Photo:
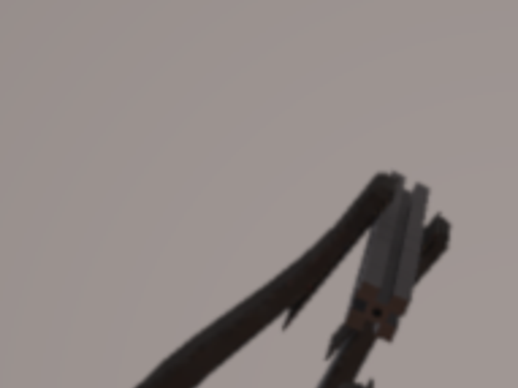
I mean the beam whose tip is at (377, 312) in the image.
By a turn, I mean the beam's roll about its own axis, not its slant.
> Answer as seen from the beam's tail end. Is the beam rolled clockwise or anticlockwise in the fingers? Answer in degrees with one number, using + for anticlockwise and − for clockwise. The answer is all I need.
-15
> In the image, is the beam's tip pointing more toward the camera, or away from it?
toward
